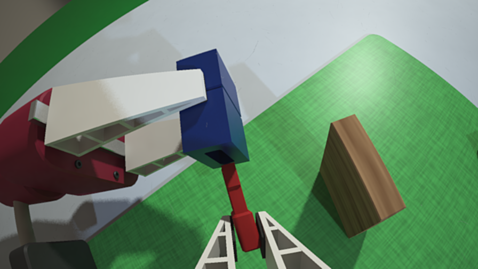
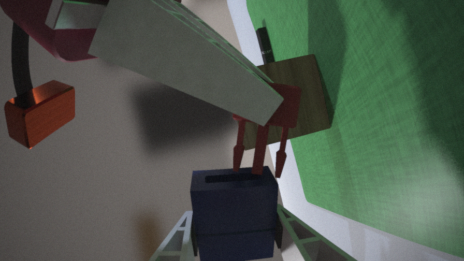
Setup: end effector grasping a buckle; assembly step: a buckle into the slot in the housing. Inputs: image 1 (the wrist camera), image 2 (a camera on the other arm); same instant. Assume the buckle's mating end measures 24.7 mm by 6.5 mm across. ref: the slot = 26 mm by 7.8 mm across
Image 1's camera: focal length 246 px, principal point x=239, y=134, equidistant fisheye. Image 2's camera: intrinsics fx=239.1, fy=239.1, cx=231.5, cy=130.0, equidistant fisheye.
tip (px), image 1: x=227, y=166
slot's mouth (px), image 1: x=220, y=157
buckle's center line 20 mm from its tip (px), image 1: x=237, y=204
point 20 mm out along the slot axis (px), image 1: x=227, y=199
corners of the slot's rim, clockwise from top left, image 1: x=203, y=153, x=220, y=149, x=235, y=161, x=221, y=164
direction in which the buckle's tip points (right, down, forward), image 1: [-0.27, -0.94, 0.20]
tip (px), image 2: x=256, y=172
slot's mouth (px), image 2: x=232, y=177
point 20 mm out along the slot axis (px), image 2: x=231, y=137
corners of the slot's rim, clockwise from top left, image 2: x=205, y=175, x=258, y=172, x=261, y=179, x=205, y=183
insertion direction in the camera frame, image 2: [0.03, 0.96, 0.27]
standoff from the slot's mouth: 1.9 mm
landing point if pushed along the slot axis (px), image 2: x=256, y=176
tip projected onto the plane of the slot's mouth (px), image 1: x=226, y=162

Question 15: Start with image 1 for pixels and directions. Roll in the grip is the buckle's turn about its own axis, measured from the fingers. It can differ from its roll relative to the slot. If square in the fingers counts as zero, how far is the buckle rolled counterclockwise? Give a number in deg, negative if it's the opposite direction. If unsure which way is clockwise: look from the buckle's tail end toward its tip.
-1

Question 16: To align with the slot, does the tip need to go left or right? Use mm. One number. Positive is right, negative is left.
-2.4

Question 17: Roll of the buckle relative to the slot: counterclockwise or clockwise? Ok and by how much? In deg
15° clockwise

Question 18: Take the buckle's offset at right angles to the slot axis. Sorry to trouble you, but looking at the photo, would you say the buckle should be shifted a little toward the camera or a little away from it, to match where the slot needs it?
toward

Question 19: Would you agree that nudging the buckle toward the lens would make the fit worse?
No

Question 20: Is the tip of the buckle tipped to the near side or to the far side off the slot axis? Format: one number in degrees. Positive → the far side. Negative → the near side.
-8

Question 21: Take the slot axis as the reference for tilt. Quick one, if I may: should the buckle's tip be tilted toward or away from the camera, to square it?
Away

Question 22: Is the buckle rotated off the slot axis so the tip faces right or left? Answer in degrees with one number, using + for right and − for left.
-6

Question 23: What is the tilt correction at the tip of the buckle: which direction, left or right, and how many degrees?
Right, 6°

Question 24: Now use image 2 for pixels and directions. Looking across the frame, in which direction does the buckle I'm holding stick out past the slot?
To the right.
